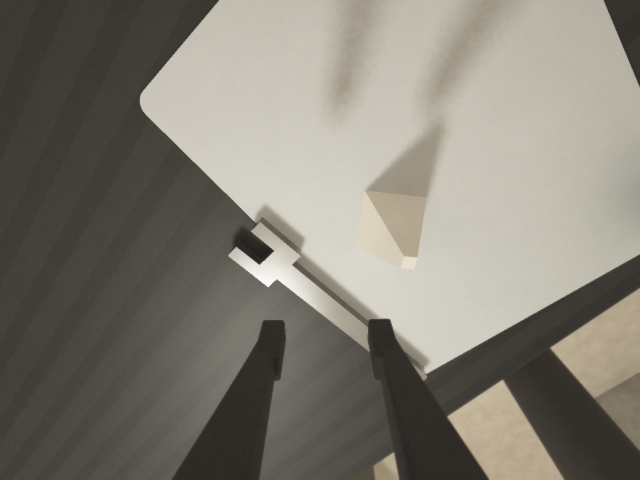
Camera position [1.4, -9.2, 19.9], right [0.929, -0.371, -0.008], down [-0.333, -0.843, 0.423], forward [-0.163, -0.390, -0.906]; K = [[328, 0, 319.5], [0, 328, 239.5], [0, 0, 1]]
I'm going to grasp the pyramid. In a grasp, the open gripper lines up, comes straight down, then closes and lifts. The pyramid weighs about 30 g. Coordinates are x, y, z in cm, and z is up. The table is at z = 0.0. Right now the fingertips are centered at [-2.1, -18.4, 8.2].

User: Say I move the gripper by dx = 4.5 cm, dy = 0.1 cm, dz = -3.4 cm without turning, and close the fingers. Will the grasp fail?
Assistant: No.

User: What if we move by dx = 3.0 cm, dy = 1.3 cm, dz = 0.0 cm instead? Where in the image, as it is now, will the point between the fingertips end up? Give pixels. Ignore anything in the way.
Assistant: [381, 287]

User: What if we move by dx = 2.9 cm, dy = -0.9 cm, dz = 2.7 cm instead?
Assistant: [410, 373]
